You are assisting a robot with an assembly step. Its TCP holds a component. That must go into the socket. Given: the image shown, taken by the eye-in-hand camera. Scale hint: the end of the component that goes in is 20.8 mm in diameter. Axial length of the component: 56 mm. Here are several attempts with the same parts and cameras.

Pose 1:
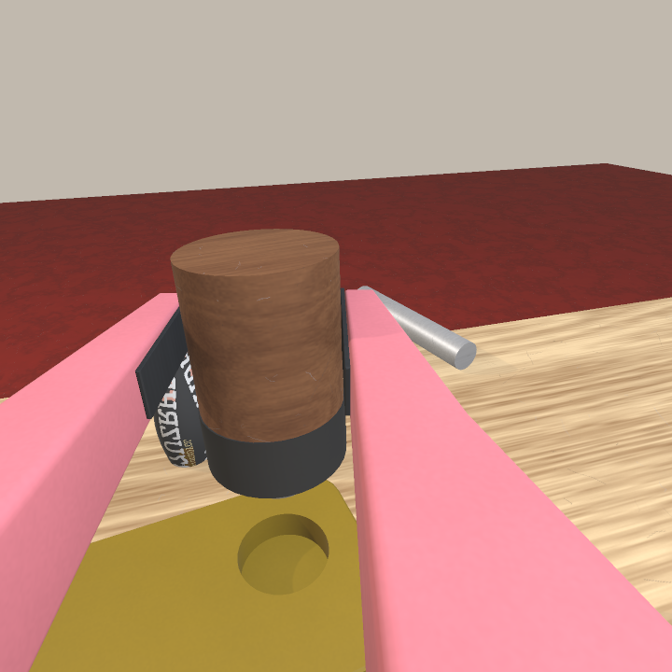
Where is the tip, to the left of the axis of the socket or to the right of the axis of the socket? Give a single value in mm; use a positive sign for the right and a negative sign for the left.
+1.1
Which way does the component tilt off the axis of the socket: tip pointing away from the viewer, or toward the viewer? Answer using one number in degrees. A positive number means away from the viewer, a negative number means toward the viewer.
-2
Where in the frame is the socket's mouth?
(283,550)
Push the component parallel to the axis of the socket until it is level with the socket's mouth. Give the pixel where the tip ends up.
(286,532)
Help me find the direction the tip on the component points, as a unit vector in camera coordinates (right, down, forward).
[0.04, 0.90, 0.43]
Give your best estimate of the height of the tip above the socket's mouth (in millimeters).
20.8 mm

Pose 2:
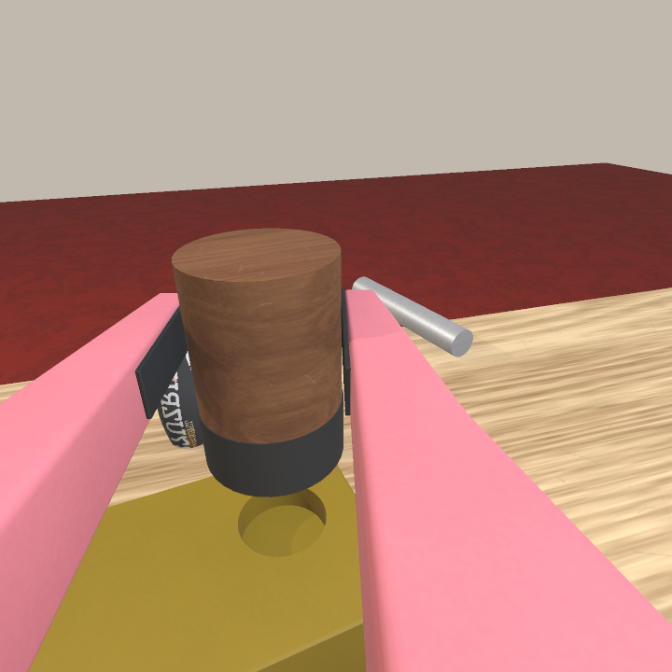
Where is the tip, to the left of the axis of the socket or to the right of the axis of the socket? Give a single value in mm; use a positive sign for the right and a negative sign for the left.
0.0
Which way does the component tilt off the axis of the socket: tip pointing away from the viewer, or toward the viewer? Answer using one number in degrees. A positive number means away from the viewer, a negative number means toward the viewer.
0
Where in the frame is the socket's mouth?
(282,517)
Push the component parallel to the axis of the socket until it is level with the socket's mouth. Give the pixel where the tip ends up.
(282,517)
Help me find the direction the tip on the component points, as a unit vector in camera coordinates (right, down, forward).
[0.02, 0.89, 0.46]
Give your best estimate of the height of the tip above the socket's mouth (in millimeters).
16.4 mm

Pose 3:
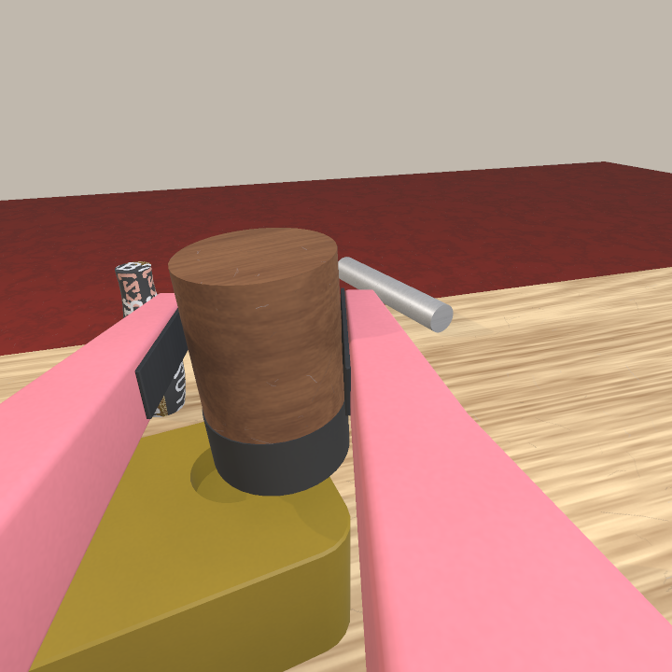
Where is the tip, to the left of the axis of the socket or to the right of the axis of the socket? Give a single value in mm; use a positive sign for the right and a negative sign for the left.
+12.1
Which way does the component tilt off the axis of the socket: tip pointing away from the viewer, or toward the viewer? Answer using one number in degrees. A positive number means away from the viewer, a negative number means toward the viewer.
+1
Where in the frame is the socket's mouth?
(236,467)
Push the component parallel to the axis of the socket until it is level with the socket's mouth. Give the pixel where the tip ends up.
(286,477)
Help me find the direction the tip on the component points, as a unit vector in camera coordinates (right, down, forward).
[0.06, 0.88, 0.48]
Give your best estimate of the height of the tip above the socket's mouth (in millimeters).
3.3 mm

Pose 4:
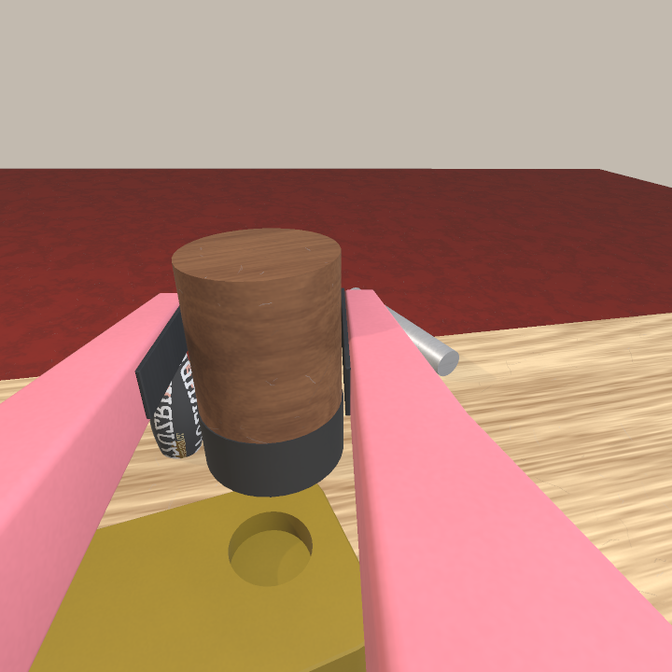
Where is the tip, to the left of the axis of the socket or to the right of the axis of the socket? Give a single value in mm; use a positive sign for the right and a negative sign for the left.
+2.2
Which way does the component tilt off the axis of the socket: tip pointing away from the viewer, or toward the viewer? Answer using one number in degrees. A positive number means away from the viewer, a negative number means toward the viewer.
-2
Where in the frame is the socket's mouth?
(270,546)
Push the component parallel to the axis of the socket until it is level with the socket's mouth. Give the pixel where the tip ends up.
(278,546)
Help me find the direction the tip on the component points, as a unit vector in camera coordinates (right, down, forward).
[0.02, 0.89, 0.46]
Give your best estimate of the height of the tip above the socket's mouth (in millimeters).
28.8 mm

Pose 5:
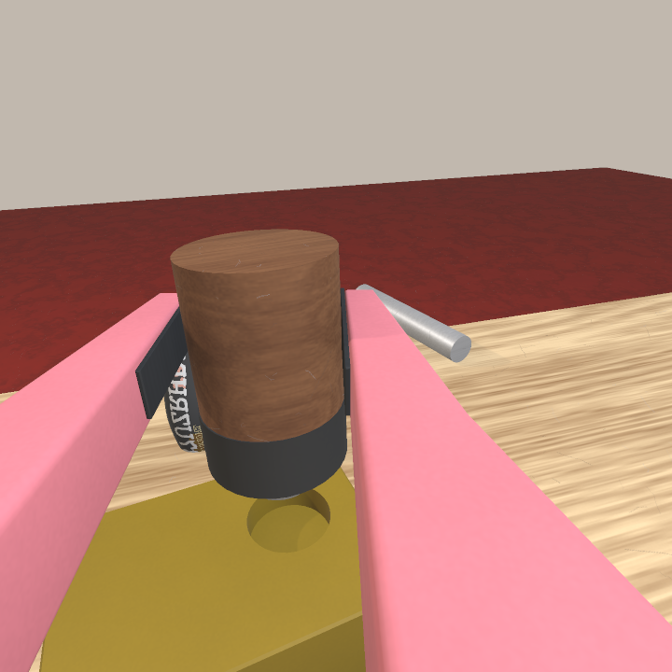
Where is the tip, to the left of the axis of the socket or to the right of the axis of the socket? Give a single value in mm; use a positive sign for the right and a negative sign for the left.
-1.0
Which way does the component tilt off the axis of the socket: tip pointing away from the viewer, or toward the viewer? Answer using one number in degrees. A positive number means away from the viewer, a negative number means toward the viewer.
-2
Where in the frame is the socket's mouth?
(288,516)
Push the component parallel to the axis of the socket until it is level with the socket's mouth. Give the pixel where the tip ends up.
(287,538)
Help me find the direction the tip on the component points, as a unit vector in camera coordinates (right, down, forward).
[0.04, 0.91, 0.41]
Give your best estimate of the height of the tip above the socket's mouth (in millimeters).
22.1 mm

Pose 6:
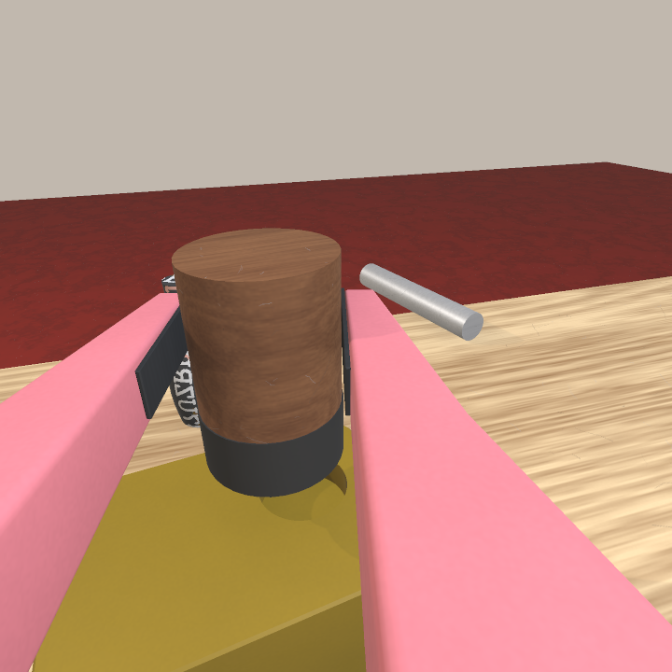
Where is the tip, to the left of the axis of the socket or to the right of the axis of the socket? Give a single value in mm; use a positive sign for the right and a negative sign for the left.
-5.9
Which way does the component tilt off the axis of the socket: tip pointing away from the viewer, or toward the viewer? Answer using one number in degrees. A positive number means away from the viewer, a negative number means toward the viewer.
0
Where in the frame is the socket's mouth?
(302,484)
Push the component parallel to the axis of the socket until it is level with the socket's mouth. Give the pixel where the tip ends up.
(280,493)
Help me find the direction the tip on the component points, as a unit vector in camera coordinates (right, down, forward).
[0.02, 0.89, 0.46]
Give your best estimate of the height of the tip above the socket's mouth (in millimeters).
7.9 mm

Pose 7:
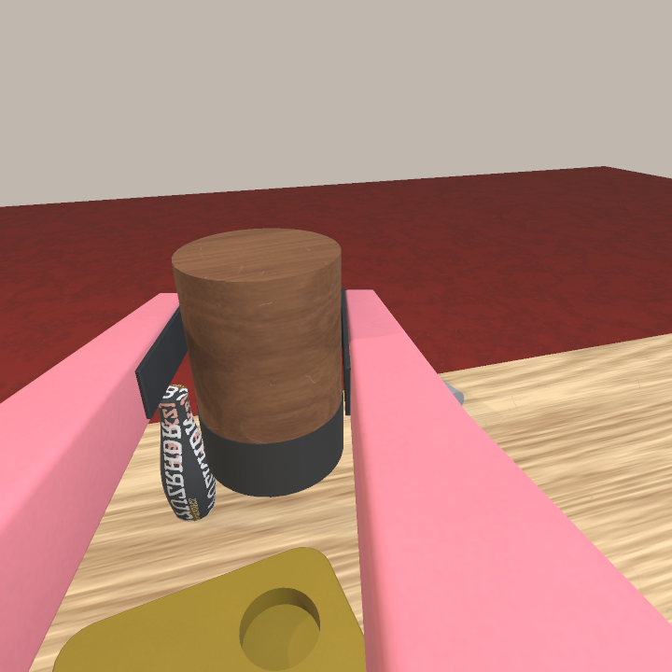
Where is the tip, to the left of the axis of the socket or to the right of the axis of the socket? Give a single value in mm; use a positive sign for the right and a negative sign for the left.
+3.6
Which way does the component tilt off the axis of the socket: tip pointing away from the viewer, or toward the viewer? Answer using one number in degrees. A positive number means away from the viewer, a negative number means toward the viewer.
0
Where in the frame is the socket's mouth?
(280,626)
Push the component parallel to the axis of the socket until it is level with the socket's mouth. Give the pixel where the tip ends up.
(290,603)
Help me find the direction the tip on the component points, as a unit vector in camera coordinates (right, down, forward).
[0.02, 0.89, 0.46]
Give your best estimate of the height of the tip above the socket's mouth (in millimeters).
52.9 mm

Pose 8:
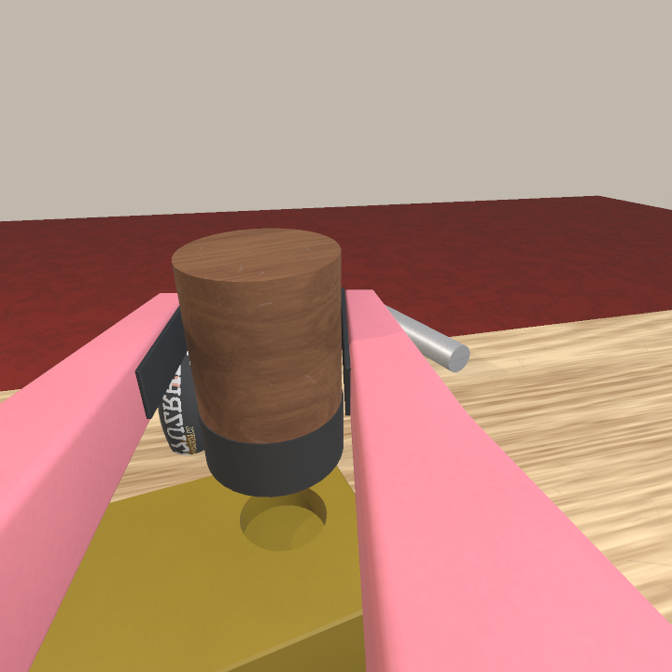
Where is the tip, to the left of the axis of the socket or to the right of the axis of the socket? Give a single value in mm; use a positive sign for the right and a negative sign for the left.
-0.8
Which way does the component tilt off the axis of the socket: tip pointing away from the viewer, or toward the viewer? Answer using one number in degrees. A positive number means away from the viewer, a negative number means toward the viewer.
+3
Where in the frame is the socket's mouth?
(283,514)
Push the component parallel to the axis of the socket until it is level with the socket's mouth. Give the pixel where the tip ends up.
(280,522)
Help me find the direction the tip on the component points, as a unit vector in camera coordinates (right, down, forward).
[0.02, 0.89, 0.46]
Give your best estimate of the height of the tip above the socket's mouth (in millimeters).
17.2 mm
